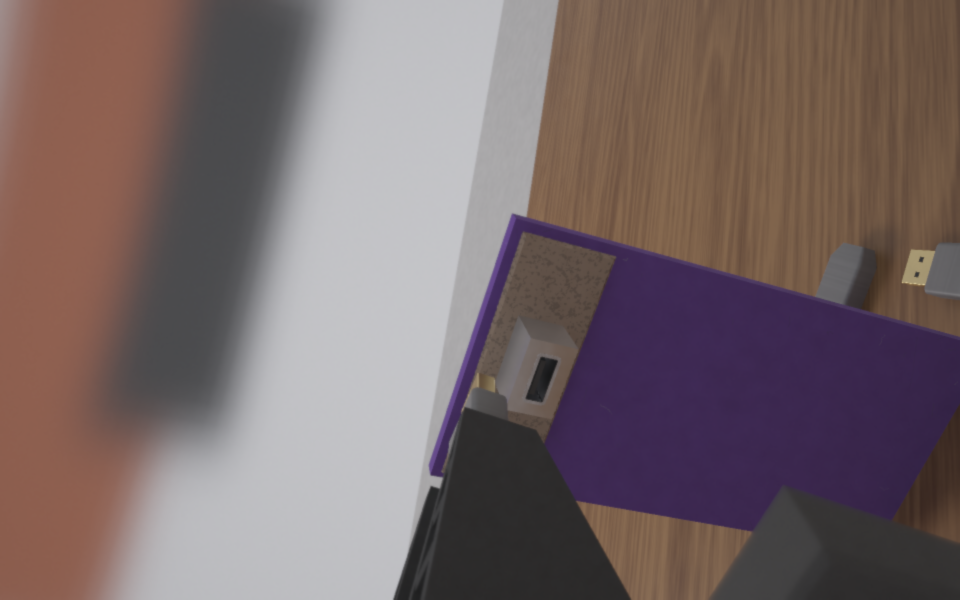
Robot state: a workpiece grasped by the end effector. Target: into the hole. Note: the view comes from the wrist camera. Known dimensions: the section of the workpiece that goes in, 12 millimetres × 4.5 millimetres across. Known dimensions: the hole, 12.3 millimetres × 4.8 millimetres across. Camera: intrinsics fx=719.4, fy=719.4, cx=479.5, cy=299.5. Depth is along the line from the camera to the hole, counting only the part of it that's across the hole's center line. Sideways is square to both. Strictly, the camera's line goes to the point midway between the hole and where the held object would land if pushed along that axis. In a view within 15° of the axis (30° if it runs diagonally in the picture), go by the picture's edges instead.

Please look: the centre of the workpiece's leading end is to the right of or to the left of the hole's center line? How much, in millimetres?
16.1 mm left

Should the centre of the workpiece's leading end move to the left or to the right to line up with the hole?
right

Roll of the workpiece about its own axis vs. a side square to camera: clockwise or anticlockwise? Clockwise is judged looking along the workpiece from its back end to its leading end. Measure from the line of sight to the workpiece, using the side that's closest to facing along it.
clockwise

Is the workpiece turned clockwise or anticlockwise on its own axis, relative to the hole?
clockwise

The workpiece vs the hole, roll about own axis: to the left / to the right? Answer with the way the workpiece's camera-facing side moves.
right

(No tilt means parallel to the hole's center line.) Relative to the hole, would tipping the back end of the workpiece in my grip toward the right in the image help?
Yes

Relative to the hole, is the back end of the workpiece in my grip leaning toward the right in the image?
No

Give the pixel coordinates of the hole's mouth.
(541, 379)

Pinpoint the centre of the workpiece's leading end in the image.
(477, 394)

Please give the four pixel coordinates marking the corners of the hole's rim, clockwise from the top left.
(540, 356), (558, 360), (542, 402), (524, 399)

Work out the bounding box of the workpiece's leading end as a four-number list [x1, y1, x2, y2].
[461, 371, 495, 417]

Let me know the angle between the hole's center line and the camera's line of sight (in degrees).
31

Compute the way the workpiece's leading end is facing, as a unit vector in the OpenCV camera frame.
[0.00, -0.39, 0.92]

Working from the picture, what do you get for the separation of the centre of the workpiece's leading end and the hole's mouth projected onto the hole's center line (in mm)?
0.8

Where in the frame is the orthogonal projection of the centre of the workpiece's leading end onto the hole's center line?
(542, 381)

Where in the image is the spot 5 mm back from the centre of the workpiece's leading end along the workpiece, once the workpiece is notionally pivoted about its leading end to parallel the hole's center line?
(481, 404)

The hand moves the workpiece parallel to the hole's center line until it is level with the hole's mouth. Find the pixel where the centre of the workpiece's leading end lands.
(477, 393)

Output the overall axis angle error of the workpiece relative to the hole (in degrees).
9
